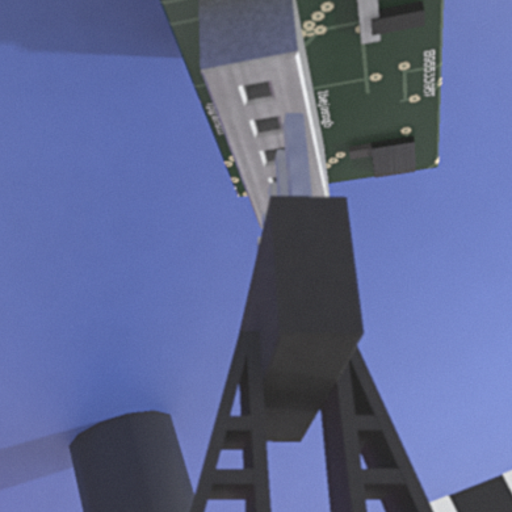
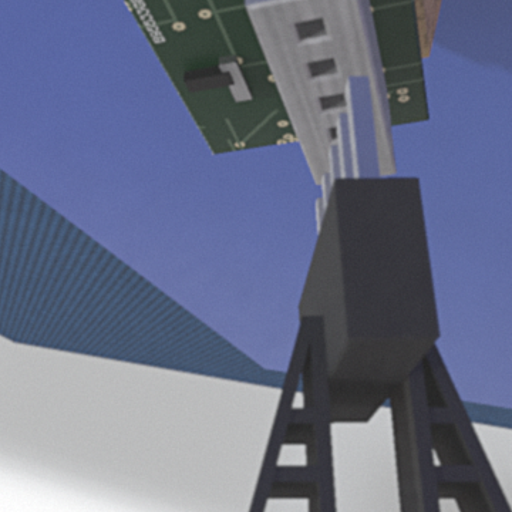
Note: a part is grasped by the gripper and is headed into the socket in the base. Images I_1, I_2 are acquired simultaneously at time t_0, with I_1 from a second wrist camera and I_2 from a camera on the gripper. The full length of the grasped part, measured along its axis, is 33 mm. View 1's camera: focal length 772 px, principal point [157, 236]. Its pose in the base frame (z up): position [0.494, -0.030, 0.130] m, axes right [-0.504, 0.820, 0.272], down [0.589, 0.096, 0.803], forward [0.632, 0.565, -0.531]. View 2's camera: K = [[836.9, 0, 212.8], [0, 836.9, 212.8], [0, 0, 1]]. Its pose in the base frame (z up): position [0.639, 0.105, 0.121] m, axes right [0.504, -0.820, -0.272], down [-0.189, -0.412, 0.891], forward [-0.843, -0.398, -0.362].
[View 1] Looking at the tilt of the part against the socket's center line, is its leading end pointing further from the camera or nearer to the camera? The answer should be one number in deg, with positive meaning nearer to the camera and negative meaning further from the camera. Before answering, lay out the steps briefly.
If it were straight, the part would be seen about 58° from end-on
It's seen about 56° from end-on
Its back end leans 58 - 56 = 2° nearer to the camera, so its leading end points further from the camera
Final answer: -2
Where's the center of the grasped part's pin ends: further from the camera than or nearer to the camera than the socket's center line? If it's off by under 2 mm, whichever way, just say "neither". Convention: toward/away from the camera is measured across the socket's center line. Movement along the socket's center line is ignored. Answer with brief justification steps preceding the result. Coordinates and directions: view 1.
View 1: leading end at [276, 187], socket at [276, 156]
View 2: leading end at [338, 149], socket at [333, 104]
Let g be the gap along the axis, d the offset away from view 1's camera, and s the offset to the right in view 1
s ≈ -0.2 mm
In view 1 it looks 4.5 mm out along the axis: 0.83 g + 0.56 d = 4.5
In view 2 it looks 6.1 mm out along the axis: 0.83 g - 0.56 d = 6.1
Solving: g = 6.4 mm, d = -1.4 mm
Final answer: neither
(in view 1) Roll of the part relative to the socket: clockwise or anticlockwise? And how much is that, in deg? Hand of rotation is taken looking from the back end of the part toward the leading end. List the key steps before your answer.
Across its leading end, its midline runs from [268, 186] to [284, 187]
Matched to the socket, that would run from [268, 188] to [284, 185]
So it's rolled about 17° clockwise
Final answer: clockwise, 17°
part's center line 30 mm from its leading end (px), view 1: [291, 378]
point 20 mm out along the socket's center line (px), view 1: [285, 272]
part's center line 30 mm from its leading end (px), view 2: [358, 367]
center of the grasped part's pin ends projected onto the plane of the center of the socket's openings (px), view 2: [335, 109]
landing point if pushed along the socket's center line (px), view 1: [274, 151]
